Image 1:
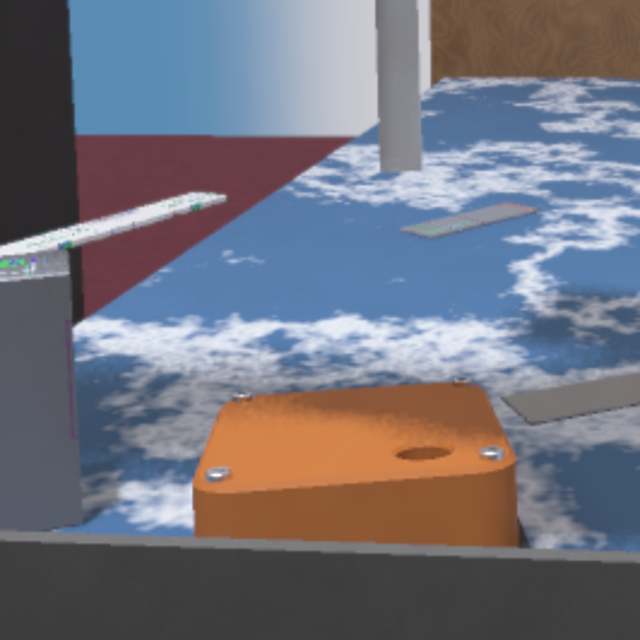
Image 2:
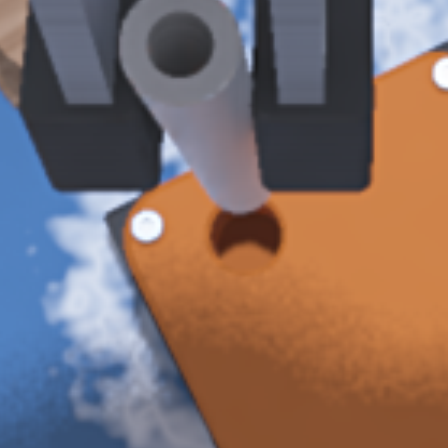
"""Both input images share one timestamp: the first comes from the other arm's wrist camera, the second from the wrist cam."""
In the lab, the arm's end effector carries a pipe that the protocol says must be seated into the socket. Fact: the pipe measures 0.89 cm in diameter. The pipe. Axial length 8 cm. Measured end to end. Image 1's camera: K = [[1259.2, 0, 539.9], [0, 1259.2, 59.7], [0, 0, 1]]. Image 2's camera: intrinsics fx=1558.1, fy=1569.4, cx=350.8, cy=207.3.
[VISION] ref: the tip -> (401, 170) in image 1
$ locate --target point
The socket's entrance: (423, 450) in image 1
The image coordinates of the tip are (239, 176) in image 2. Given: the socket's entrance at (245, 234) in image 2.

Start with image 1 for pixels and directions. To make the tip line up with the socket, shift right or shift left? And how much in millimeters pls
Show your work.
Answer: Tip at (401, 170), socket at (423, 450)
Gap along the axis ≈ 58.6 mm
Pushed straight in, it lands at (409, 451)
Its miss has a component of 14.1 px left
Scale that way ≈ 4.81 px/mm
Offset = 14.1 / 4.81 = 2.9 mm
So: Right, 2.9 mm
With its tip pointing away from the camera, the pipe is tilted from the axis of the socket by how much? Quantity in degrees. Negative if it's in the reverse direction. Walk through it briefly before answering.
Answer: If it were straight, the pipe would be seen about 86° from end-on
It's seen about 87° from end-on
Its back end leans 87 - 86 = 1° farther from the camera, so its tip points closer to the camera
So: -1
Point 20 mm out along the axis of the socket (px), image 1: (420, 354)
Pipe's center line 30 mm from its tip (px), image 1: (397, 28)
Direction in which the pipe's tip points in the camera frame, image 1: [0.03, 1.00, -0.04]
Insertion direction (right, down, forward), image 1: [0.03, 1.00, -0.01]
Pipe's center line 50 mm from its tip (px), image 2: (210, 111)
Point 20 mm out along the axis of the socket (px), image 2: (237, 220)
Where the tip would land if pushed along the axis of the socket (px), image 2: (262, 227)
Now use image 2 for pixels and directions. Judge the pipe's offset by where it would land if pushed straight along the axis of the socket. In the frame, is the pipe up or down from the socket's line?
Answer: It's up from the line in the frame.
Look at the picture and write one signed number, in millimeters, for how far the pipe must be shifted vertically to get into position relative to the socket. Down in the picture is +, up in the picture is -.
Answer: +1.1 mm
